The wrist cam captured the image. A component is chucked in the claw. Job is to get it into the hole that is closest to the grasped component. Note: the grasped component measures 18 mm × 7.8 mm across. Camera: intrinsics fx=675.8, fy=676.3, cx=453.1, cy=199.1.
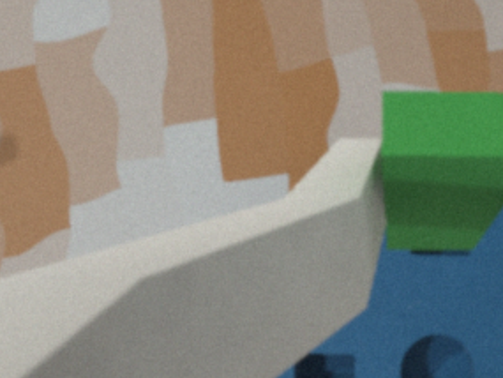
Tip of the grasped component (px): (430, 231)
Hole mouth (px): (440, 241)
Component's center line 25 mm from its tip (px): (437, 204)
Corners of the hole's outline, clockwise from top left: (411, 225), (471, 227), (470, 256), (410, 254)
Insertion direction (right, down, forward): [-0.09, 0.15, 0.99]
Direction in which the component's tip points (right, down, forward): [-0.09, 0.23, 0.97]
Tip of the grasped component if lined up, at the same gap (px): (465, 209)
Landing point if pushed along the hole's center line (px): (417, 255)

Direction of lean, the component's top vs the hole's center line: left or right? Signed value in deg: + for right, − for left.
0

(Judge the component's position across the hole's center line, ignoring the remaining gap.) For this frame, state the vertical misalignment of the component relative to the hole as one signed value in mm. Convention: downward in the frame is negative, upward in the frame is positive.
-5 mm

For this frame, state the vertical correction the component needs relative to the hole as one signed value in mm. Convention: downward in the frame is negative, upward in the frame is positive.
+5 mm

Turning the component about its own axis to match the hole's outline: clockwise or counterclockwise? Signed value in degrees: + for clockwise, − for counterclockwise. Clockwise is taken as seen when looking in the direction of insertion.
+2

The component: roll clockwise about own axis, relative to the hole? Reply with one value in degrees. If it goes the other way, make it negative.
-2

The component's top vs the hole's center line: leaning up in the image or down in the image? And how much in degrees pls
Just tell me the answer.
5° up

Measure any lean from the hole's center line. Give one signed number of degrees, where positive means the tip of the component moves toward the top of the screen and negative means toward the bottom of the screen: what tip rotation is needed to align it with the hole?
5

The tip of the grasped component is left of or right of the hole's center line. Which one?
Left

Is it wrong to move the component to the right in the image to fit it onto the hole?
No

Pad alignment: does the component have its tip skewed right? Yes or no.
No
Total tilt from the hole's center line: 5°
